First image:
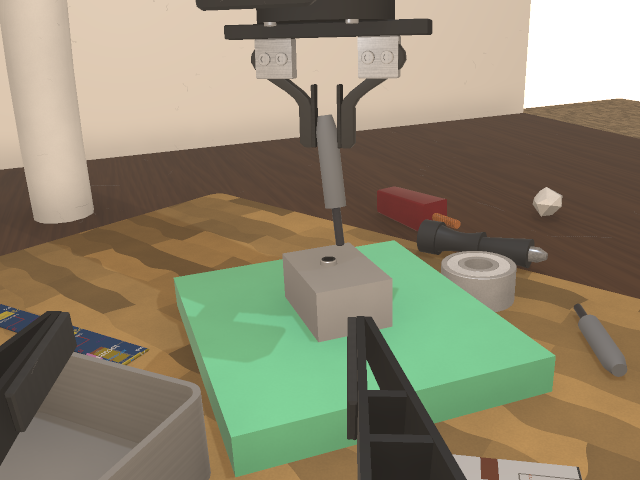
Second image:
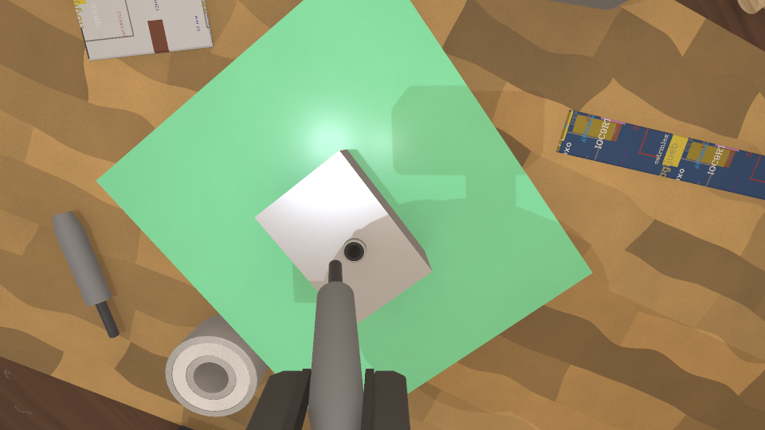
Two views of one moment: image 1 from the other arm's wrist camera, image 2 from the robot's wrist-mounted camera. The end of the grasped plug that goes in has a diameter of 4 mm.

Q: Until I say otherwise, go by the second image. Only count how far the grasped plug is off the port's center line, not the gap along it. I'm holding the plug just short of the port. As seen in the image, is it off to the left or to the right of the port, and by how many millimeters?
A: To the left, 4.2 mm

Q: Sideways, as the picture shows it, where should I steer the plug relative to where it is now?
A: Further right

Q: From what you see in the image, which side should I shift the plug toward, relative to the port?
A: The right

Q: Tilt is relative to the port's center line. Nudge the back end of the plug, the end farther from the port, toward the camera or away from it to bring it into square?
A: Toward the camera

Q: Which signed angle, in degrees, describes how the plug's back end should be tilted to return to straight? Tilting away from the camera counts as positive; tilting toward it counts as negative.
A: -6°

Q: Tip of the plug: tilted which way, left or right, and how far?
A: 10° to the left

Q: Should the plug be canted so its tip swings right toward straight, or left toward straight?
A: Right

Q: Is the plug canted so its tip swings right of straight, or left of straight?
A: Left

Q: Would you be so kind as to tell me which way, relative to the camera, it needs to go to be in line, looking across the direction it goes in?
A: Toward the camera

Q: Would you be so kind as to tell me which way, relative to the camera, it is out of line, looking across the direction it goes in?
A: Away from the camera
